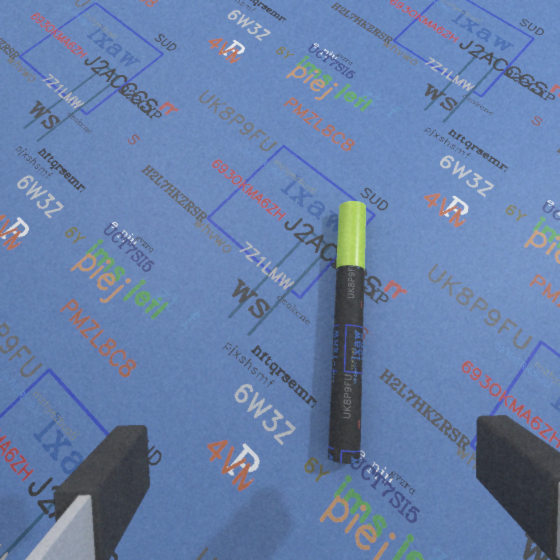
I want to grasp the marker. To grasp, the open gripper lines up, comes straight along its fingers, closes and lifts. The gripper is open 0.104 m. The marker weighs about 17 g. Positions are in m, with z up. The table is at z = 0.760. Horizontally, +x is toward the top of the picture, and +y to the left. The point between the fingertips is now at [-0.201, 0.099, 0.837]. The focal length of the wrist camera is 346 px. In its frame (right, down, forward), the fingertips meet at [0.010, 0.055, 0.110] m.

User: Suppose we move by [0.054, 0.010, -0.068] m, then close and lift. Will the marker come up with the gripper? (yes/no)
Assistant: yes

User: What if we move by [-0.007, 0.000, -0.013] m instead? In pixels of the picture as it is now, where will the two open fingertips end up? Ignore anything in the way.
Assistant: [161, 470] and [457, 461]

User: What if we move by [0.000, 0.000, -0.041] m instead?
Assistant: [183, 436] and [423, 429]

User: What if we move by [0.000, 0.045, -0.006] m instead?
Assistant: [21, 452] and [331, 443]

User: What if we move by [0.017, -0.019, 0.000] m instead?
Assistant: [213, 401] and [526, 393]

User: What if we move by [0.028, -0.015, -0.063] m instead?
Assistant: [229, 370] and [430, 365]

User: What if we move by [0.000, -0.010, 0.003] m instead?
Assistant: [178, 458] and [513, 449]

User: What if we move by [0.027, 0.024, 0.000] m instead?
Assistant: [87, 368] and [393, 360]
